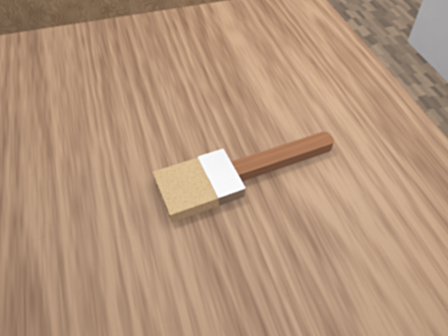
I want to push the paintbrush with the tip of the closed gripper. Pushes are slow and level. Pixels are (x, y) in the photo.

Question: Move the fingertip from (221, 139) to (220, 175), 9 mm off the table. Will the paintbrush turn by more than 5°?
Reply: Yes.

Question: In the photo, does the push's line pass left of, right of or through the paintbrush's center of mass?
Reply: Left of it

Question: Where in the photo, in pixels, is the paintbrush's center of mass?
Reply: (232, 172)
